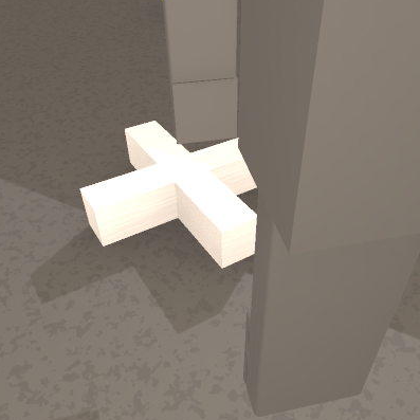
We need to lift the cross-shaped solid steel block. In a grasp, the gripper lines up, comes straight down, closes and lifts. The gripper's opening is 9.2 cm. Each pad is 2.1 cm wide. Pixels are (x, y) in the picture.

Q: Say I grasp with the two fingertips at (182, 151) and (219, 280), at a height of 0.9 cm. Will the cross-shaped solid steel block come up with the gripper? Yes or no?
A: No
